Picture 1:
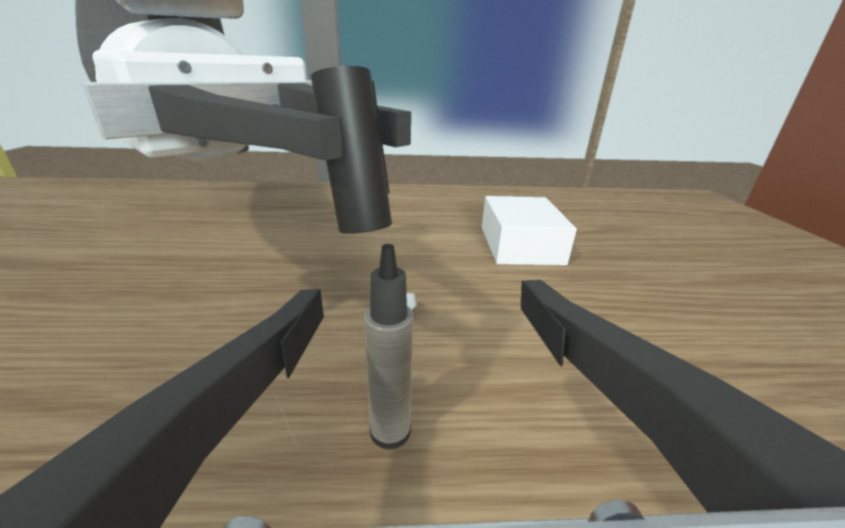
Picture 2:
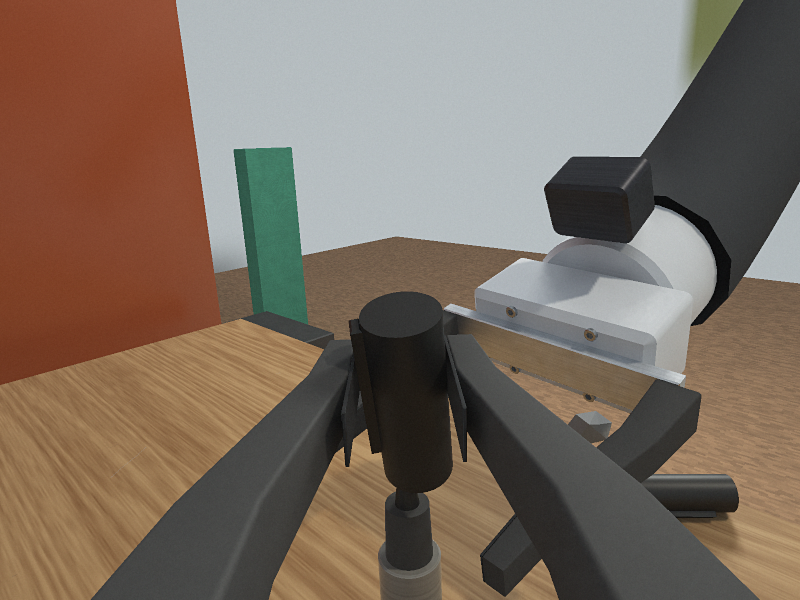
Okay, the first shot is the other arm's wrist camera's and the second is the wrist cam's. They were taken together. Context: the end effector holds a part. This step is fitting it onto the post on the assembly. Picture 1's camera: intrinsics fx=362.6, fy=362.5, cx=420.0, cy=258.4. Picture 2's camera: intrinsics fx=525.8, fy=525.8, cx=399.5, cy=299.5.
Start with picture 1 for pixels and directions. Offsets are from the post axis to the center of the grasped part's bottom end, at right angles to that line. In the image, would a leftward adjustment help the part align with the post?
No
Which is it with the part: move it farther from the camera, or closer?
Move it closer to the camera, 3.2 mm.
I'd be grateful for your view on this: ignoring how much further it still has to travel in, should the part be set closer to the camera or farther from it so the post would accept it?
closer
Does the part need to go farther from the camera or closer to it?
Closer to the camera, by 3.2 mm.
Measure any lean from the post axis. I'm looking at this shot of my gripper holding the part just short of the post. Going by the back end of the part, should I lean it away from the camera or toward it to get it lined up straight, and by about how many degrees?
Toward the camera, 14°
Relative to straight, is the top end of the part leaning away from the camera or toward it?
It leans 14 degrees away from the camera.
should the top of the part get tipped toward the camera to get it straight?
yes
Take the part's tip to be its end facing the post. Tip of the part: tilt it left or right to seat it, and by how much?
Left by 7°
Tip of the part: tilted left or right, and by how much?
Right by 7°
